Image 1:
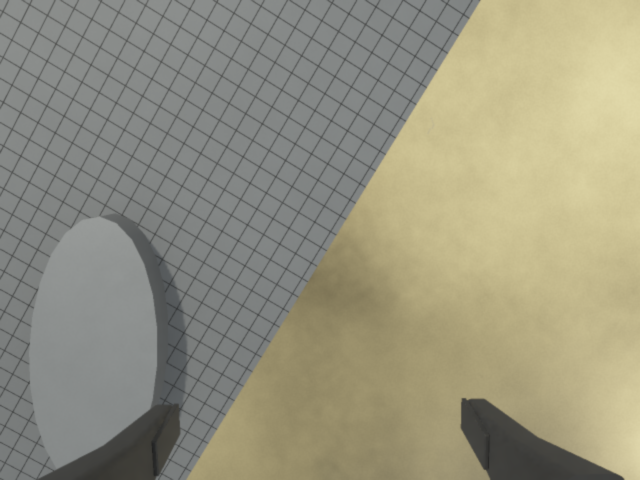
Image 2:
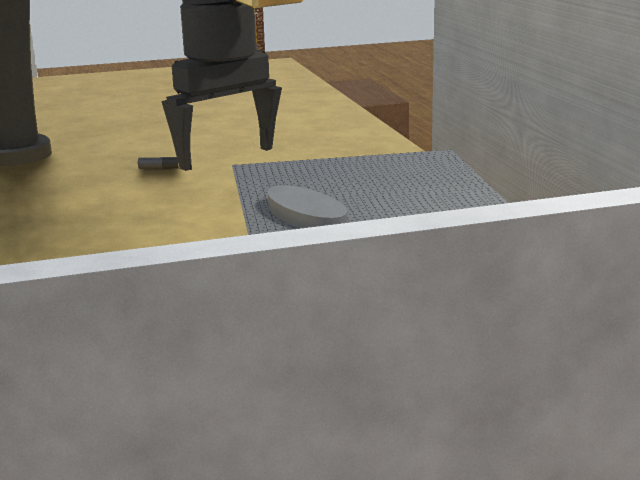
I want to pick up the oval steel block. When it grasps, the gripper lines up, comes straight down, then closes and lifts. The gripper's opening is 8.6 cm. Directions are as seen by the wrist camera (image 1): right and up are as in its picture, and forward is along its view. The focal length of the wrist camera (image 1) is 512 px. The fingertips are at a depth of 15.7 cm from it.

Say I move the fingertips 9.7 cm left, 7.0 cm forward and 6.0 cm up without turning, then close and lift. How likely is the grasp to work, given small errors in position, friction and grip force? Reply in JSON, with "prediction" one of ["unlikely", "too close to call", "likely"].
{"prediction": "unlikely"}
